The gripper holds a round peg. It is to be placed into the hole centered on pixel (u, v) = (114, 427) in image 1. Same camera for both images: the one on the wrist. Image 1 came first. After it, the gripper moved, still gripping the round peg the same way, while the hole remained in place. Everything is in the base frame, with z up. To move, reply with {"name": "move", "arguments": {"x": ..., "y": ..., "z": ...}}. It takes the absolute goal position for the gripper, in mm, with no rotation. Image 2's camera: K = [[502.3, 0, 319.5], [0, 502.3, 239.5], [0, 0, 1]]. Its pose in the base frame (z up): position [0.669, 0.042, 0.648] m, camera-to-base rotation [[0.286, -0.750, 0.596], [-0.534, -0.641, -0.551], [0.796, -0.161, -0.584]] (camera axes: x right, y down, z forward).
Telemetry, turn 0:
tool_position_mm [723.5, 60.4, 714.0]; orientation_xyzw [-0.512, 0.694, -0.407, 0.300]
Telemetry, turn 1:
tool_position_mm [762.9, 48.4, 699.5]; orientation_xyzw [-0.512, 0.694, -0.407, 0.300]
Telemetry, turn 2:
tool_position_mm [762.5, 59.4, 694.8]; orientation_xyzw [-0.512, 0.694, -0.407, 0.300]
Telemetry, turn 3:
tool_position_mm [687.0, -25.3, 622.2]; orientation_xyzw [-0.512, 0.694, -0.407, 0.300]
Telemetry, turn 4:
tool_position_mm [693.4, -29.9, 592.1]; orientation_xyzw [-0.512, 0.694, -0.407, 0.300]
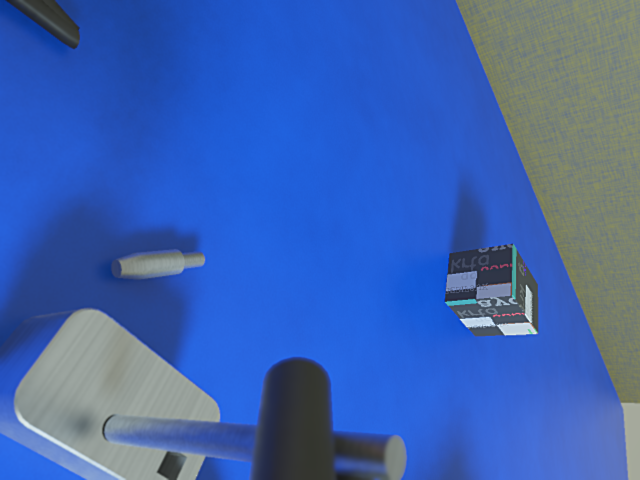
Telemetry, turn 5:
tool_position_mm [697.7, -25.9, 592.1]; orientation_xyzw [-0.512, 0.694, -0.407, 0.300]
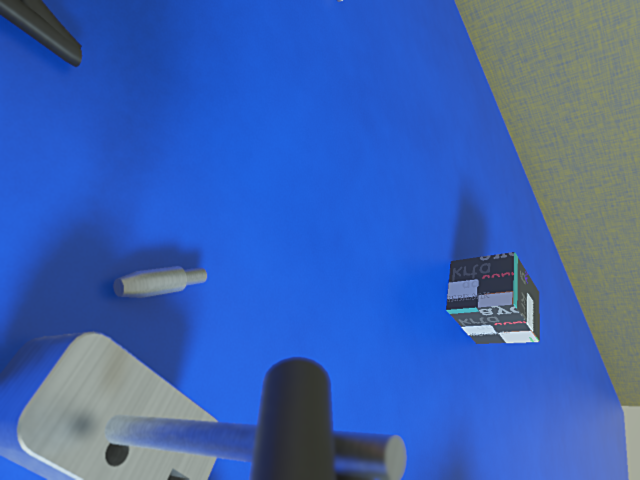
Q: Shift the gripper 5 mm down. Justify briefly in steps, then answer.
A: Now at [697.7, -25.9, 592.1]
Move by [0.0, 0.0, -5.0]
x: 697.7 + 0.0 = 697.7
y: -25.9 + 0.0 = -25.9
z: 592.1 - 5.0 = 587.1
=> {"name": "move", "arguments": {"x": 697.7, "y": -25.9, "z": 587.1}}
